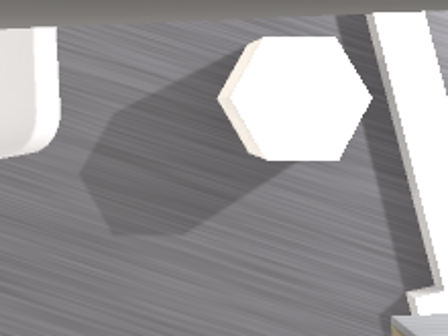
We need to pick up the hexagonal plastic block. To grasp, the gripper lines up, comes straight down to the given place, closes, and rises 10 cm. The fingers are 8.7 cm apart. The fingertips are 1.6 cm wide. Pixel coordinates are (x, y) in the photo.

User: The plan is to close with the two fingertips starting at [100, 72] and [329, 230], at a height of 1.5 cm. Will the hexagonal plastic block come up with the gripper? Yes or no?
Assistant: No
